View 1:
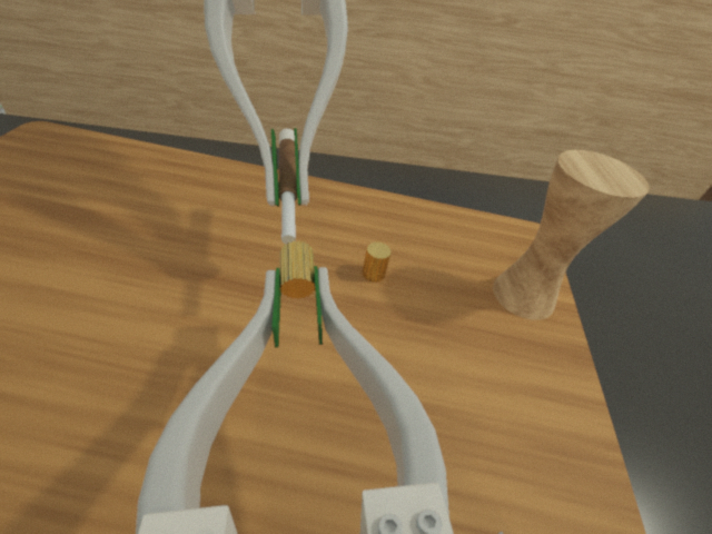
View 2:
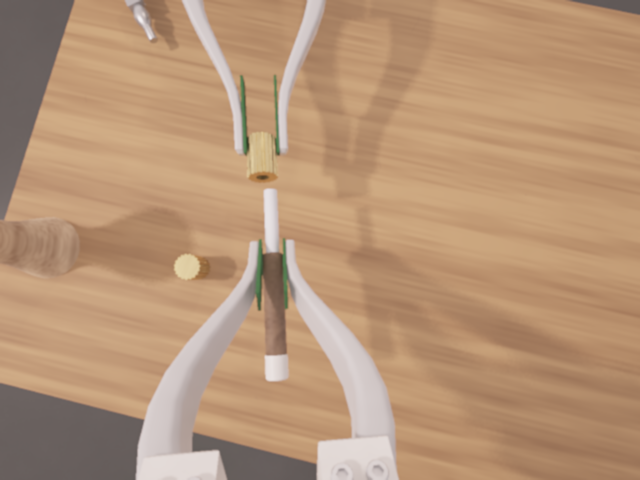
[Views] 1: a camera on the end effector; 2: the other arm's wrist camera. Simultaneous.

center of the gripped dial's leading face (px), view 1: x=296, y=252
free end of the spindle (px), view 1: x=288, y=239
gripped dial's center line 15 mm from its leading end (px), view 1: x=297, y=278
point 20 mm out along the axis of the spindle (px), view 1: x=288, y=273
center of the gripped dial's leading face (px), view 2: x=262, y=177
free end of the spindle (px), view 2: x=270, y=190
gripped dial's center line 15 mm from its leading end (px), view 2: x=261, y=149
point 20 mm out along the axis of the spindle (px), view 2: x=269, y=151
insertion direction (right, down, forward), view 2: [0.06, 0.98, -0.18]
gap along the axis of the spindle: 0.007 m
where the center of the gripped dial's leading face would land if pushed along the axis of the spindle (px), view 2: x=263, y=191
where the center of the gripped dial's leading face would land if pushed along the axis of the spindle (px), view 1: x=296, y=240
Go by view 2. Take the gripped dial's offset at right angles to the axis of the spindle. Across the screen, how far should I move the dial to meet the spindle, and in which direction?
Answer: 3 mm to the right
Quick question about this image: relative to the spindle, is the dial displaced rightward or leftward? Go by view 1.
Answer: It's displaced rightward.
